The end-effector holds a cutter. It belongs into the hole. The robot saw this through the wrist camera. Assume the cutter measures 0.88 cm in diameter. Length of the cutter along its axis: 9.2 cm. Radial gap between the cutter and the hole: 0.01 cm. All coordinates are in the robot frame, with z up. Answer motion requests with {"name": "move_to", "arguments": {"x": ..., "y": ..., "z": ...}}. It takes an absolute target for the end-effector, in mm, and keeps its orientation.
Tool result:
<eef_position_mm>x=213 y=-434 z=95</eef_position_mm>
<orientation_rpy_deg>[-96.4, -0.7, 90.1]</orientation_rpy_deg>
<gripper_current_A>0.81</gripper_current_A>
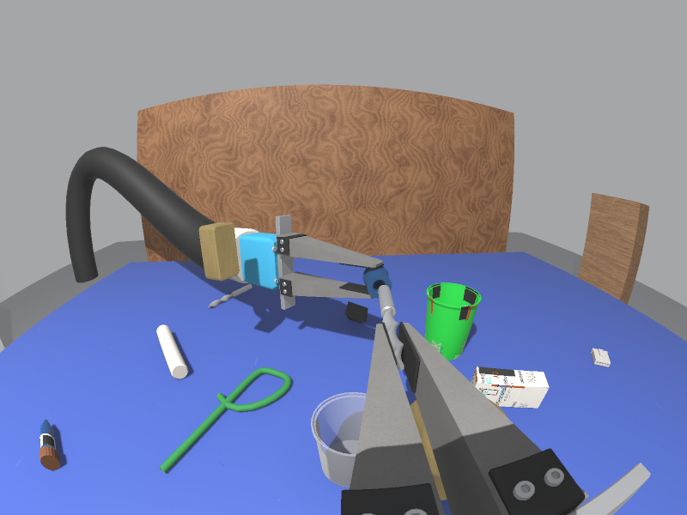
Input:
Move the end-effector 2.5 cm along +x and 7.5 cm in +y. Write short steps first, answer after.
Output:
Now at x=213 y=-434 z=95
Move by x=25 y=75 z=0
x: 213 + 25 = 238
y: -434 + 75 = -359
z: 95 + 0 = 95
Answer: {"name": "move_to", "arguments": {"x": 238, "y": -359, "z": 95}}
